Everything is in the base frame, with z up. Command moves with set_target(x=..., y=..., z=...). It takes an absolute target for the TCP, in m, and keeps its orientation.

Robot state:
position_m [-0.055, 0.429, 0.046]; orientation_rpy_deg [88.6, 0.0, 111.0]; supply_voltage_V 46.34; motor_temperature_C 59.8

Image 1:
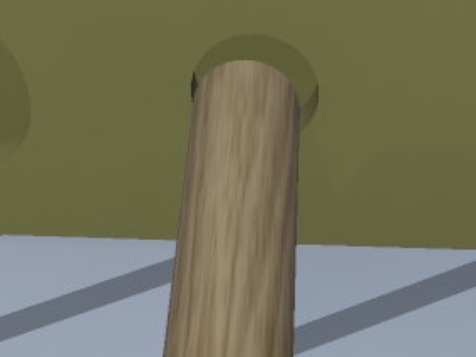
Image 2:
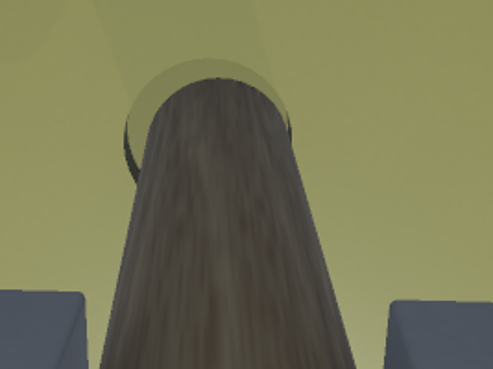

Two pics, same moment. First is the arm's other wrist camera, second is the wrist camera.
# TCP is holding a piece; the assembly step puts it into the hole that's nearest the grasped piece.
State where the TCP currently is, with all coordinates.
[-0.055, 0.429, 0.046]
